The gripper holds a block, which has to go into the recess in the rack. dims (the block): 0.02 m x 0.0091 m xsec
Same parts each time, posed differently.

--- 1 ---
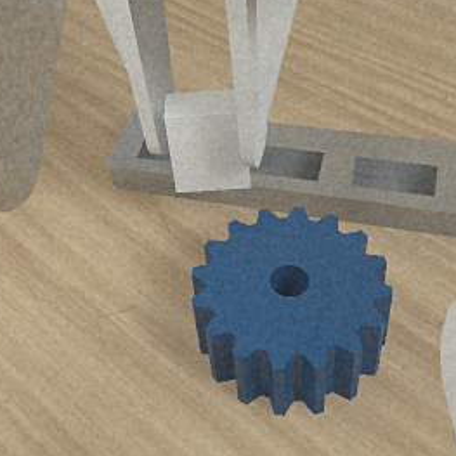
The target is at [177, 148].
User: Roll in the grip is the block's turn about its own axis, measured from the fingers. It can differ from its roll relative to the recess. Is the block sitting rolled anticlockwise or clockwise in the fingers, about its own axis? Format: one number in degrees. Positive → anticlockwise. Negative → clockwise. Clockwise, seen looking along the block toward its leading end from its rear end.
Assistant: 16
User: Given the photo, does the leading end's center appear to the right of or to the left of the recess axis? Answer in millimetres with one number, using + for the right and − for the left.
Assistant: 8.9
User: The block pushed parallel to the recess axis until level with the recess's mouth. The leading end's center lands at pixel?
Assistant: [215, 197]
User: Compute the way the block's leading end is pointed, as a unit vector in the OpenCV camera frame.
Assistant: [0.11, 0.70, 0.70]

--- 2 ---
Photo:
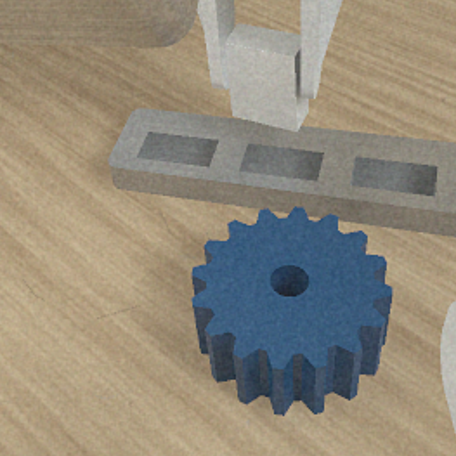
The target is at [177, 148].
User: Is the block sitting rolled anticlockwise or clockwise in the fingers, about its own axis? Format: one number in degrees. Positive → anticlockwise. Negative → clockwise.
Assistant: -11
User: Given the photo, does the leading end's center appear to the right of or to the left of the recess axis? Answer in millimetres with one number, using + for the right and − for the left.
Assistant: 28.1
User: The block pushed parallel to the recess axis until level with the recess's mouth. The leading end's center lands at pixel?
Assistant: [271, 138]
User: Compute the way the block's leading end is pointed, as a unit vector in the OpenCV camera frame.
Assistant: [0.14, 0.67, 0.73]

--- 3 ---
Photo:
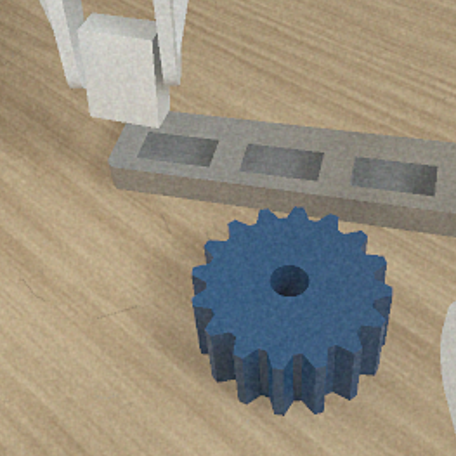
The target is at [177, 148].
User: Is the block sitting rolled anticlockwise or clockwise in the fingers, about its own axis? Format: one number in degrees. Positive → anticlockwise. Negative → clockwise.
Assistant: -15
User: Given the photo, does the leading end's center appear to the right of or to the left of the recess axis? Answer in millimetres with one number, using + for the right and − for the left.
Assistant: -11.6
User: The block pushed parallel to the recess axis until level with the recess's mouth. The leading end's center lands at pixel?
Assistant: [141, 168]
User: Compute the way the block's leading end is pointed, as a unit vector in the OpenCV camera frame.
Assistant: [0.04, 0.75, 0.66]
